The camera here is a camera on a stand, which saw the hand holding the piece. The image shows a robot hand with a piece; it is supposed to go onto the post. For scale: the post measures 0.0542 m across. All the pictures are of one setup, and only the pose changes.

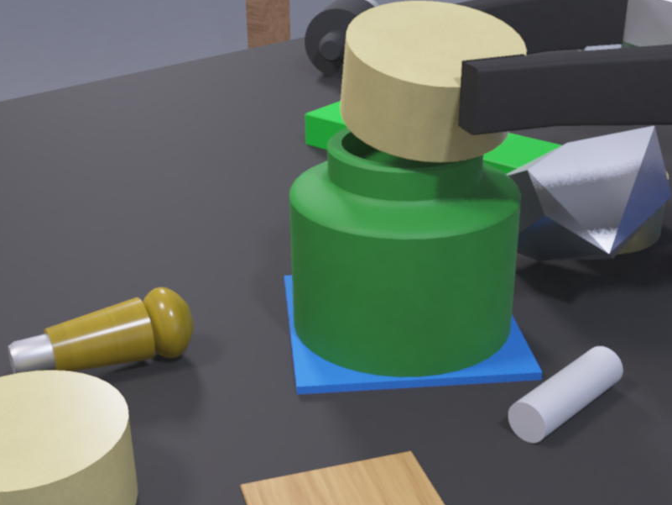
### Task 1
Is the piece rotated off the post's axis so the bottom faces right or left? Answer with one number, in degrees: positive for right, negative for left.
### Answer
-6

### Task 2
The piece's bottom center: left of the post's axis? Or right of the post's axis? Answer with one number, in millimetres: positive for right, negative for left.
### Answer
+7

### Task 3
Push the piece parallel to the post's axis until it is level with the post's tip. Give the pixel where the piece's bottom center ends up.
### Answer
(424, 143)

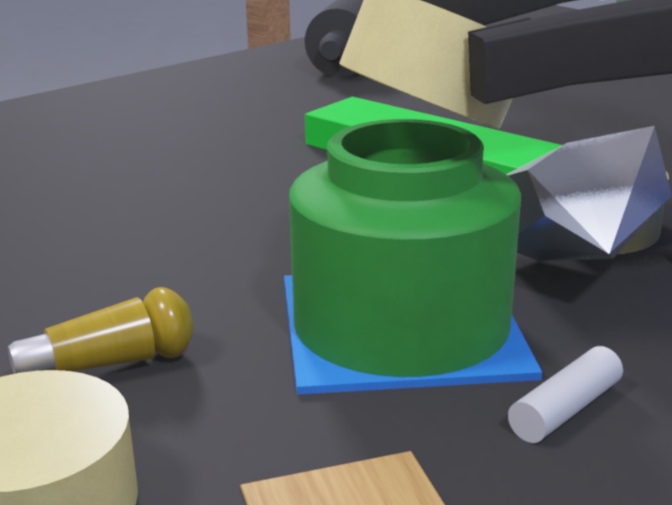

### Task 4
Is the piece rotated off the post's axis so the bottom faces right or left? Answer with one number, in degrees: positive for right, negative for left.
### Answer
-21

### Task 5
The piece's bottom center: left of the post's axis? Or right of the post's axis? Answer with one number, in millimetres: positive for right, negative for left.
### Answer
+4

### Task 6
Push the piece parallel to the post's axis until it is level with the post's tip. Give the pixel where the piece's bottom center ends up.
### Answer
(418, 144)

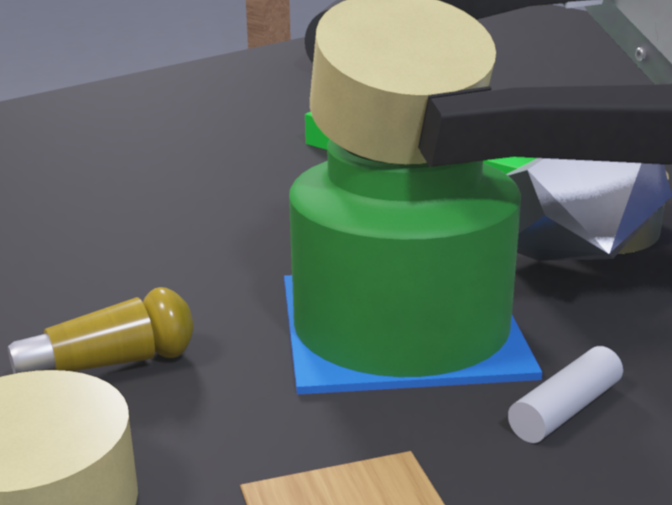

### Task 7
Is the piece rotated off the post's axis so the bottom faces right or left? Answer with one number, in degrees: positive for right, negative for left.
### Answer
-7

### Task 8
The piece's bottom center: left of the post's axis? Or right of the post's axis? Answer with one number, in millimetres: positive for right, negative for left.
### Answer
-4

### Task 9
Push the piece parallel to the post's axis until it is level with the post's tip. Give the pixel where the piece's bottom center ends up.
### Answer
(393, 142)

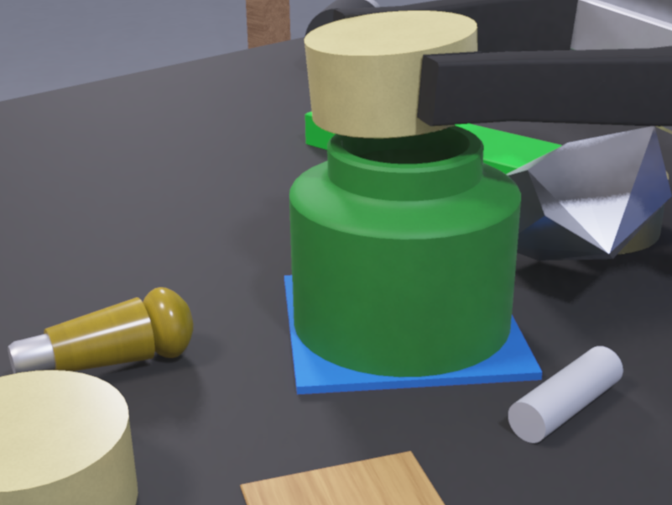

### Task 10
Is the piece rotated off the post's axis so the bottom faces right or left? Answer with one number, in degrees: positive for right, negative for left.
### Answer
+4

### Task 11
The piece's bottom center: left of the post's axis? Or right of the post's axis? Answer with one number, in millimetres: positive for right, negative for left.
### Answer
-4

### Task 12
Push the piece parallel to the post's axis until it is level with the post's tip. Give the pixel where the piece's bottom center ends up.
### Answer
(394, 134)

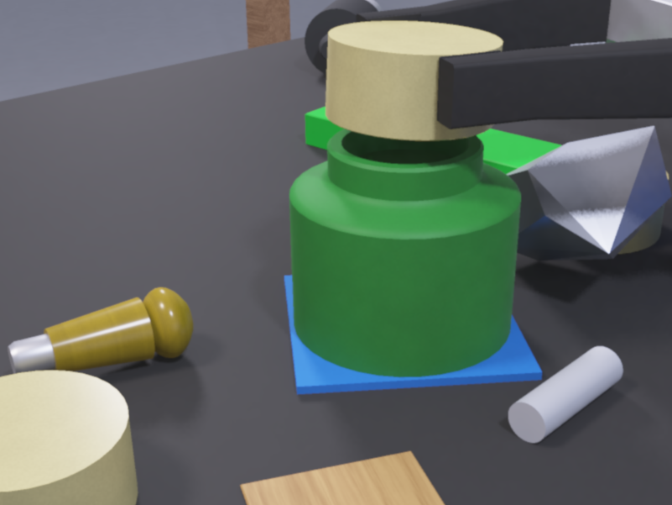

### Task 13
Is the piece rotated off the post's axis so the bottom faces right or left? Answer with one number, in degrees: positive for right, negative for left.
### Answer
-3

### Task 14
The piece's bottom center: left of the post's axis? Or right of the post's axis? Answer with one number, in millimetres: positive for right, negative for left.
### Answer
+1

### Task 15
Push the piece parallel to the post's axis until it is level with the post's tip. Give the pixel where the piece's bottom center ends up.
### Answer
(408, 139)

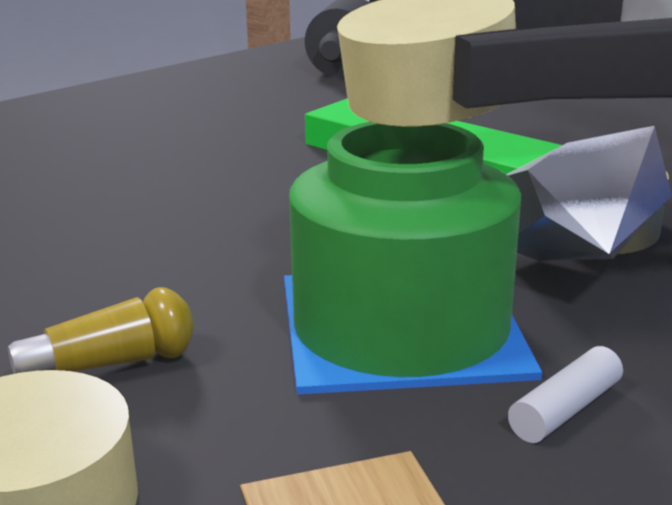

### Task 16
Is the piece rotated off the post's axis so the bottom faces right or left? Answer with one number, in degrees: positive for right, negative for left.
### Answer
+7

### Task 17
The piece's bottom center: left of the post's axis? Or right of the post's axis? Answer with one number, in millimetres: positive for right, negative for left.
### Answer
+9

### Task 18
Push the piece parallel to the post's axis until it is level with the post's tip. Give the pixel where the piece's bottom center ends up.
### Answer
(431, 137)

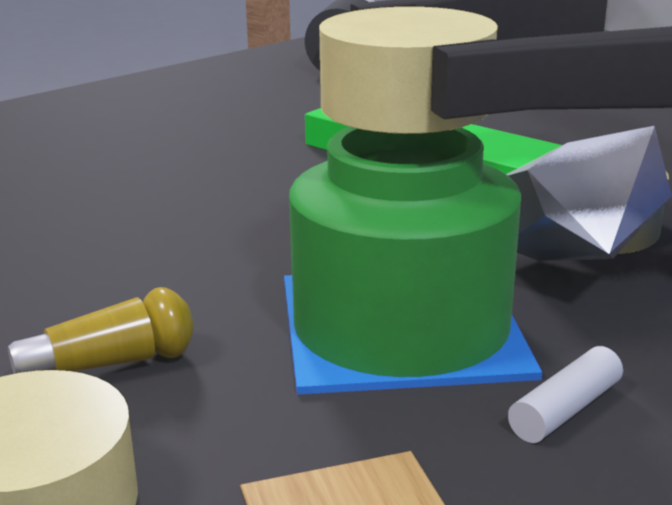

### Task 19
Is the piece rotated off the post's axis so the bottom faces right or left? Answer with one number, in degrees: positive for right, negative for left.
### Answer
0

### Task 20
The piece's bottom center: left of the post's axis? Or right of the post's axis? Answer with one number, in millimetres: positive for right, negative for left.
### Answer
0

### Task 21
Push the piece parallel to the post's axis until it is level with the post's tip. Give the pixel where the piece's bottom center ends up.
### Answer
(405, 141)

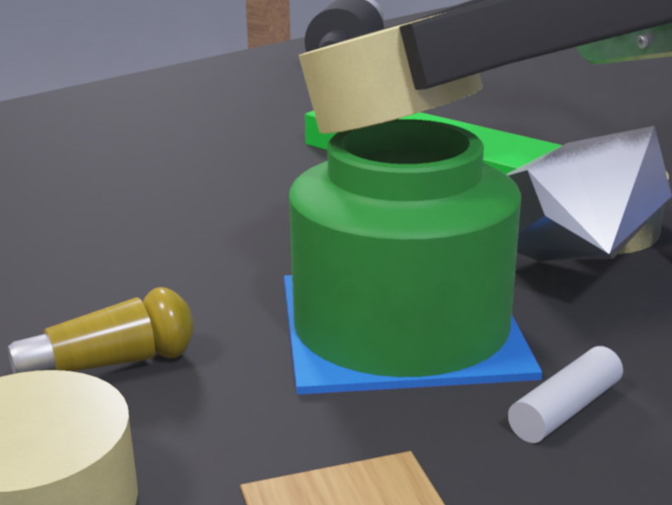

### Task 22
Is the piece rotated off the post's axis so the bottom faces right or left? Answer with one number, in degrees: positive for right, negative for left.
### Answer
+16

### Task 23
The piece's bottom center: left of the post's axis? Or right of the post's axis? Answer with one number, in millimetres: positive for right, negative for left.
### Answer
-2

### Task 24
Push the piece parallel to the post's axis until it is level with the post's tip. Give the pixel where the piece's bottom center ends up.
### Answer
(399, 136)
